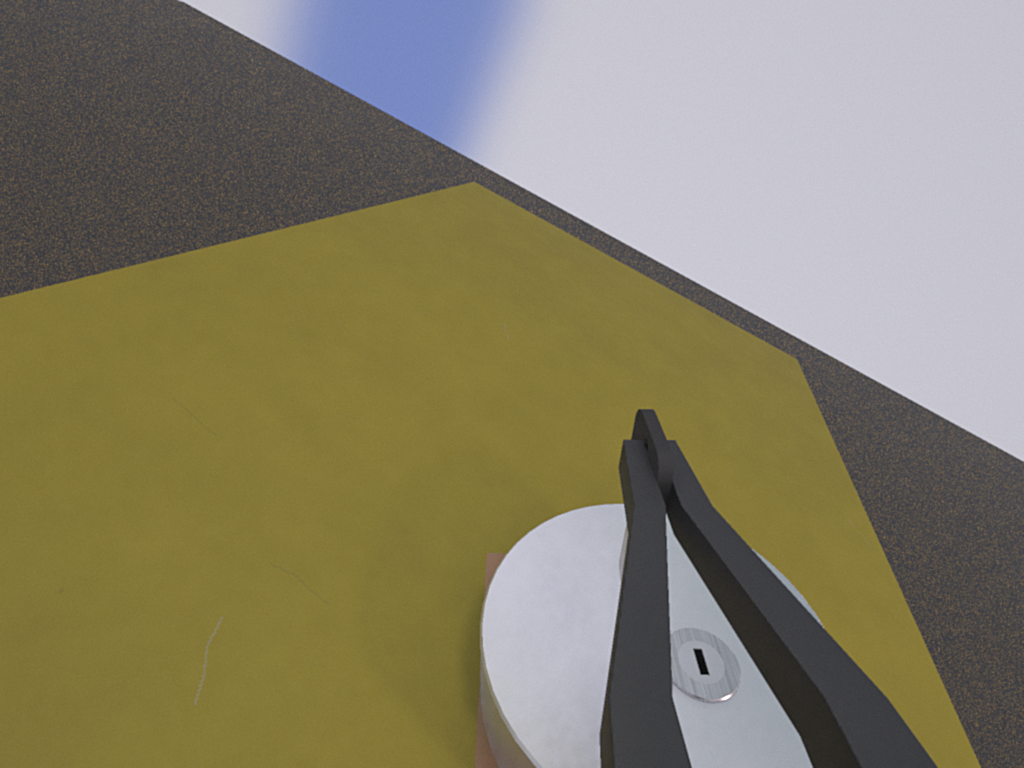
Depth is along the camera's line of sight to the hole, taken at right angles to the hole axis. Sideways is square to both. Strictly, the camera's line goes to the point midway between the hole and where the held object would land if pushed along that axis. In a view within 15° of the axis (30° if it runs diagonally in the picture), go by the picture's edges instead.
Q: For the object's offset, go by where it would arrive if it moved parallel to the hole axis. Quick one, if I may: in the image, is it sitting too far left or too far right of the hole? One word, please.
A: left
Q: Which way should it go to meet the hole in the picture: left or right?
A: Right
